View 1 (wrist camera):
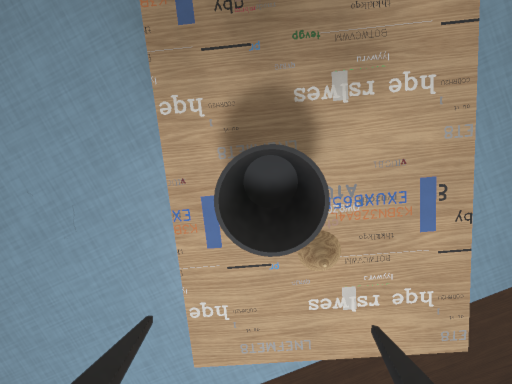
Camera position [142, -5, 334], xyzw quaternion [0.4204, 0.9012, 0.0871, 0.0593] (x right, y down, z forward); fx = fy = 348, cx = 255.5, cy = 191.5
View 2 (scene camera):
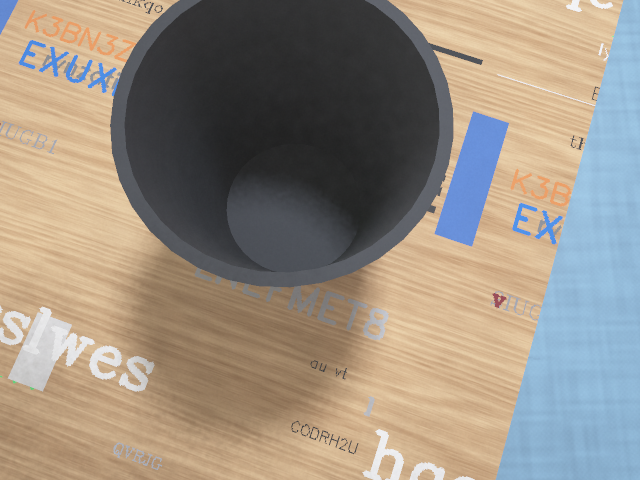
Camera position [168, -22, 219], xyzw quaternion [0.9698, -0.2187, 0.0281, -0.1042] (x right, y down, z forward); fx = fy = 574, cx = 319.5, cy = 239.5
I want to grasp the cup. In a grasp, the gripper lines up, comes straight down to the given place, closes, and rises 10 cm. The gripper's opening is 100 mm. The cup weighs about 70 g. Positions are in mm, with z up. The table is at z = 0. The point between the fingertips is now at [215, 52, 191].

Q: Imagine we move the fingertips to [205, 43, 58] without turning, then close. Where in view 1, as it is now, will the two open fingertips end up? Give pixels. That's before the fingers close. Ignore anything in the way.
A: [202, 214] and [324, 218]

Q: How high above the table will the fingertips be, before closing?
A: 58 mm

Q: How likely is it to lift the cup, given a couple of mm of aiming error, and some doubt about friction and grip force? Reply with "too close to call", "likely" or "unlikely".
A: too close to call
